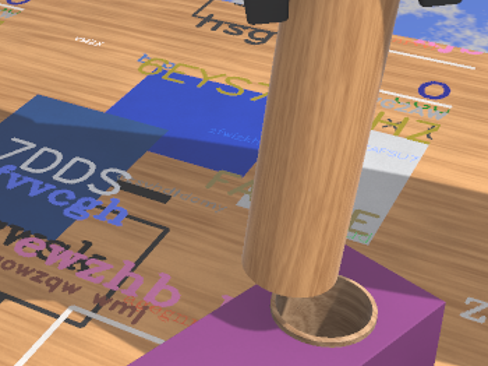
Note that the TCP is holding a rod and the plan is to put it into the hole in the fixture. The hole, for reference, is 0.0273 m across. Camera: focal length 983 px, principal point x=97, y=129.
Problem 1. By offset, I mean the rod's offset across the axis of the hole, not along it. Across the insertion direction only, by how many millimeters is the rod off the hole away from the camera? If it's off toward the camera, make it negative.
-2.9 mm

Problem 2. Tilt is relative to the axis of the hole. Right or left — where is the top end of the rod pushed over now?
It is pushed over to the right.

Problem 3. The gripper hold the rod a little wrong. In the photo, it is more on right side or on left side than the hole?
Left side

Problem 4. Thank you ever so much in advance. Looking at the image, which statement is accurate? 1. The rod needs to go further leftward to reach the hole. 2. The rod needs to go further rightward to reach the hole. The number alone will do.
2

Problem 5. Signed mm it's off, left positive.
10.3 mm
